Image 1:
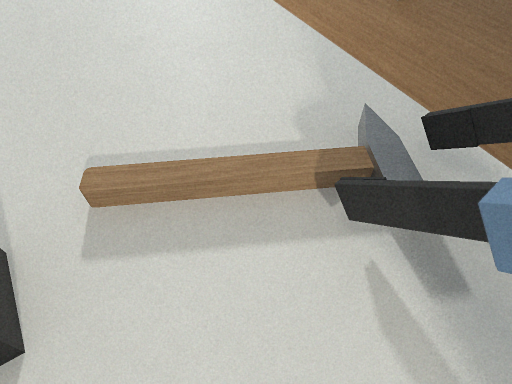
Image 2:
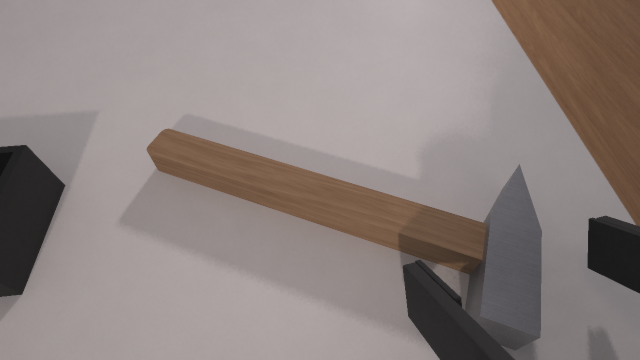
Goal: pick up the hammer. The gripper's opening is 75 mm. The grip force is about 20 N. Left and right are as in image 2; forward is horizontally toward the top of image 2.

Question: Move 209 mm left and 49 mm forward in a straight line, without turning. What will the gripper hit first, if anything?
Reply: The hammer
